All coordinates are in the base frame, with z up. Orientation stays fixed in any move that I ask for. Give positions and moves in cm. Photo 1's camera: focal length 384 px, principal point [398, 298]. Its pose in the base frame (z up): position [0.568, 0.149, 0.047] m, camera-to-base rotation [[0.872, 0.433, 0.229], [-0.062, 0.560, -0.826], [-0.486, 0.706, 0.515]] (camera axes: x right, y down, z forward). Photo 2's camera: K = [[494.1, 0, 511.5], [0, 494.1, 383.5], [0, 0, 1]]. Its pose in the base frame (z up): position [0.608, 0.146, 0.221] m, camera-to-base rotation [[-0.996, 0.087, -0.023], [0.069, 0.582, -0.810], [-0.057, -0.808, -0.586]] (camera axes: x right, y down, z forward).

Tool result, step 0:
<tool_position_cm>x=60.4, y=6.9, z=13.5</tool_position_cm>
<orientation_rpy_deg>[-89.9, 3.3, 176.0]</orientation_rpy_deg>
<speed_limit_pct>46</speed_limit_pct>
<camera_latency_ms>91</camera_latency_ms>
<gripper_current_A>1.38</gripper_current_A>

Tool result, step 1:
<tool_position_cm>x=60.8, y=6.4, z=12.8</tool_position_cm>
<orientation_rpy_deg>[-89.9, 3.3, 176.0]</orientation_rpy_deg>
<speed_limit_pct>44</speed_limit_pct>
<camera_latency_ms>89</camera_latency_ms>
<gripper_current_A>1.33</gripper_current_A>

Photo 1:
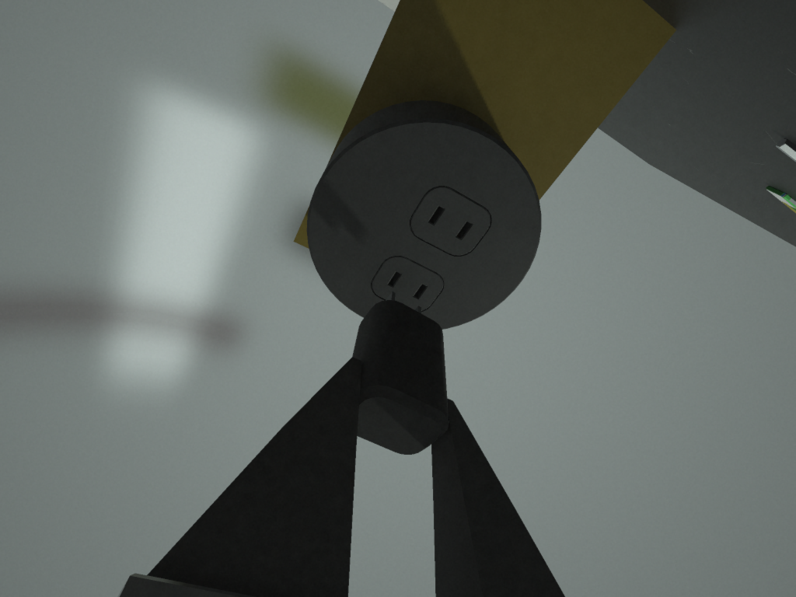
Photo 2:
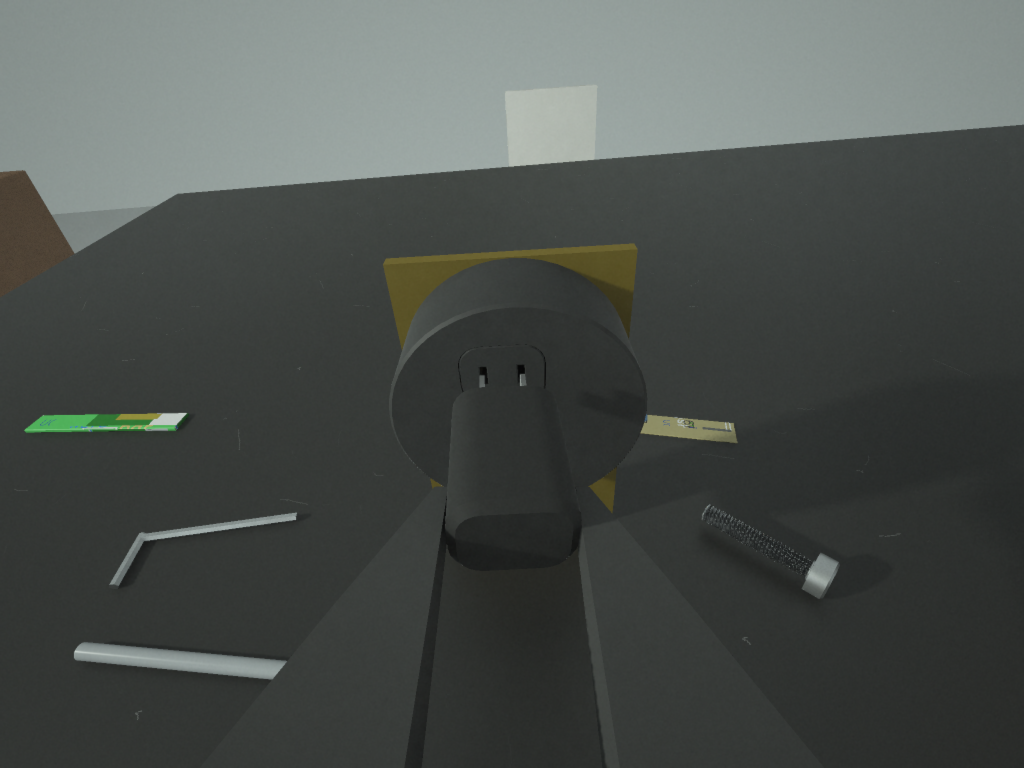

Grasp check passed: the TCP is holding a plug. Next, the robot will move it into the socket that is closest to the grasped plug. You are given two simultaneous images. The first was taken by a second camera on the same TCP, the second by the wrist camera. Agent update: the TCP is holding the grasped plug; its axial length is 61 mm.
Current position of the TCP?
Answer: x=60.8, y=6.4, z=12.8
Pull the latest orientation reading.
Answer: [-89.9, 3.3, 176.0]
